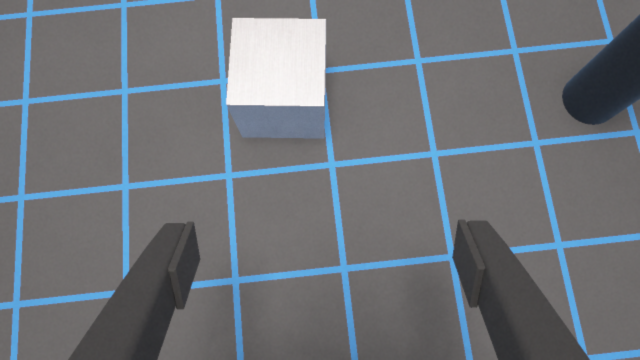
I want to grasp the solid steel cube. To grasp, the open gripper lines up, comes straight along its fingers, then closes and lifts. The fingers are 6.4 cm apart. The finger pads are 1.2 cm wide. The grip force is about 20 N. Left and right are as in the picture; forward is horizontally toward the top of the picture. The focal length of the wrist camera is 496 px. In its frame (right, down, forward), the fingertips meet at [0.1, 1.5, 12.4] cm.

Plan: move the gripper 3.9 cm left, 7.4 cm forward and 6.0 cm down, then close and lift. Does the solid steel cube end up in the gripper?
No

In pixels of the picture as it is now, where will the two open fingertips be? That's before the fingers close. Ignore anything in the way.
[151, 79] and [309, 77]

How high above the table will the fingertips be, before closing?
1.8 cm

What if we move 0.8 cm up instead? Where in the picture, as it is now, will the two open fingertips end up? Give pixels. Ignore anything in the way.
[189, 235] and [463, 233]

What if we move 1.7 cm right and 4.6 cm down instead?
[281, 258] and [470, 256]

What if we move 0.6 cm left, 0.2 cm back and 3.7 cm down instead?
[207, 261] and [407, 260]
